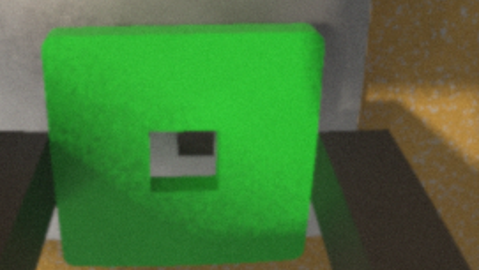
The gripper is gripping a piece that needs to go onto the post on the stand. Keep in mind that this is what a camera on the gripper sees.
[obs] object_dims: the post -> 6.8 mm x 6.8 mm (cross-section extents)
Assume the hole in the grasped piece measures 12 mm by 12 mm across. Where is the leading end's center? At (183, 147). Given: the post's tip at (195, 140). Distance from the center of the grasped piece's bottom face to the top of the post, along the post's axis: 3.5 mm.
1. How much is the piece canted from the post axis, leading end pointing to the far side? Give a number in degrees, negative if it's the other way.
2

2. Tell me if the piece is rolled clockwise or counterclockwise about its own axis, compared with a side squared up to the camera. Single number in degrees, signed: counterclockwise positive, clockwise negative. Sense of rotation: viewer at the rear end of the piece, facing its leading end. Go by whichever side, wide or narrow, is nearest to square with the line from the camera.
-5

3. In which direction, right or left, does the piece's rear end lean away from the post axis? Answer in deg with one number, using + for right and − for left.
2

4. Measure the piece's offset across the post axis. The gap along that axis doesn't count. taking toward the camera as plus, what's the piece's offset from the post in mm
+0.6 mm

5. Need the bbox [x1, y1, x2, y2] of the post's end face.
[177, 123, 214, 156]

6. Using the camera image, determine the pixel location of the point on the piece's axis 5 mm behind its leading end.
(184, 160)

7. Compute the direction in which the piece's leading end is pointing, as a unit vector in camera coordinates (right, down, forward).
[-0.03, -0.30, 0.95]

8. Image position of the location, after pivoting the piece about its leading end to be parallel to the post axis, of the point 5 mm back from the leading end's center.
(183, 161)

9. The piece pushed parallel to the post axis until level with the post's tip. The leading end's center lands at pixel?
(182, 138)

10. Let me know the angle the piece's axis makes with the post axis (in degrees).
2°
